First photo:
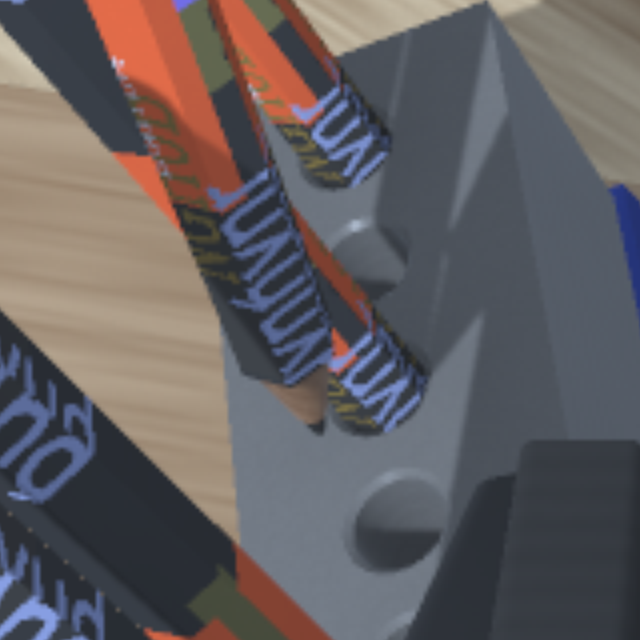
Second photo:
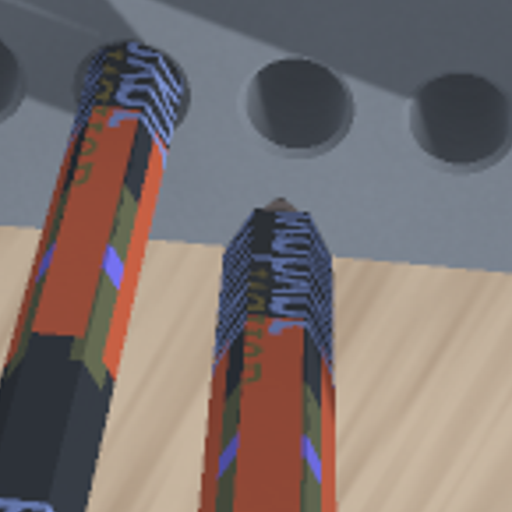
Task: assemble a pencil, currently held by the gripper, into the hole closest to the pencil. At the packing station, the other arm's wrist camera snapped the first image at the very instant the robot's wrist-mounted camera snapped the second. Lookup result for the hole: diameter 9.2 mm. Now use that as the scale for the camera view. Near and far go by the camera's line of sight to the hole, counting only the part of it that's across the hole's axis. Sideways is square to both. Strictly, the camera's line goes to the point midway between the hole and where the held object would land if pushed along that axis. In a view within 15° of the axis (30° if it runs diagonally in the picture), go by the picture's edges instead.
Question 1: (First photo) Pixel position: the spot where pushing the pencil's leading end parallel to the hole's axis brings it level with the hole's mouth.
(398, 519)
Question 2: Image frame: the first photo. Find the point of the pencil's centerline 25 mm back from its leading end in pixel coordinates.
(259, 273)
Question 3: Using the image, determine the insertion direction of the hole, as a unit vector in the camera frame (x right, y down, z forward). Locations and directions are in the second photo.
[0.07, -0.58, 0.81]
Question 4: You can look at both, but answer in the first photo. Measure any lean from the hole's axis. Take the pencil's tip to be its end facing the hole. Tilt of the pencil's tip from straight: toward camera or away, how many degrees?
Away, 9°
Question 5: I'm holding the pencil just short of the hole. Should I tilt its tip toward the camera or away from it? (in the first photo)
Toward the camera.
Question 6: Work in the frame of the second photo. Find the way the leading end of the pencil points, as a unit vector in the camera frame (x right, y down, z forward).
[0.00, -0.38, 0.93]
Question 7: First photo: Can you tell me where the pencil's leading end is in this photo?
(319, 431)
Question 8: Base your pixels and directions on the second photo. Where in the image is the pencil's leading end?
(280, 201)
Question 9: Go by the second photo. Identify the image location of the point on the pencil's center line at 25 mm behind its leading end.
(276, 299)
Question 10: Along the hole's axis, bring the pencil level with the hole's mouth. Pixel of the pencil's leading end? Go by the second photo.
(295, 105)
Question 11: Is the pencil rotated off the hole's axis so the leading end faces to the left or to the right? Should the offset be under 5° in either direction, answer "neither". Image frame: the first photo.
Left
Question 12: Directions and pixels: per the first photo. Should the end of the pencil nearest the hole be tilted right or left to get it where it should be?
right
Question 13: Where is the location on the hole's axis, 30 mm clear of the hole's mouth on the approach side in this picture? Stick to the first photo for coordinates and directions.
(249, 356)
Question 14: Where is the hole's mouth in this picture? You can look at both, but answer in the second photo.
(295, 107)
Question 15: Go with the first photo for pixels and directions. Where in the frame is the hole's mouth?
(396, 520)
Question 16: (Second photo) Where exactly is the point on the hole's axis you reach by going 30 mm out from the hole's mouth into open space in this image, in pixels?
(267, 287)
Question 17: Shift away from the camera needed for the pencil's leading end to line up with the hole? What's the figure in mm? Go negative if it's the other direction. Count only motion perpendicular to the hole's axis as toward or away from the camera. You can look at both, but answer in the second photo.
+0.2
